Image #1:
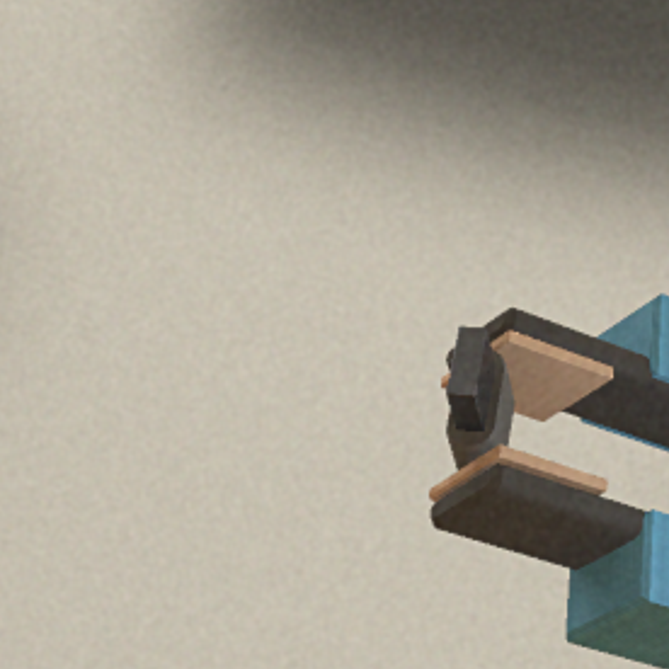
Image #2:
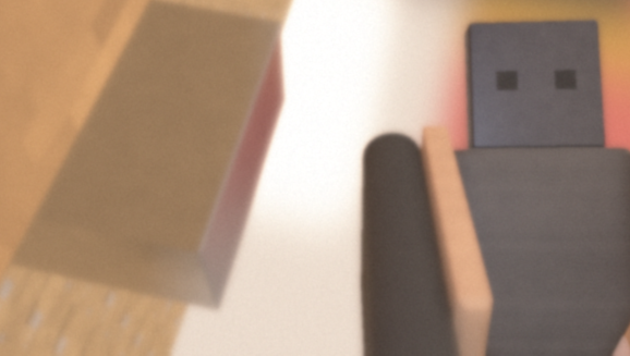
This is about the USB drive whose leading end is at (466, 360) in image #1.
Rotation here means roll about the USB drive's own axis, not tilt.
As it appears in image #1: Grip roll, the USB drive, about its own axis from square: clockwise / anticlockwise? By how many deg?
Clockwise, 4°
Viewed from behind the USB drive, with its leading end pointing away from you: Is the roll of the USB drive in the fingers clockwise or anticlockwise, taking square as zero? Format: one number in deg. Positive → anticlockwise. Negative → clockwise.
4
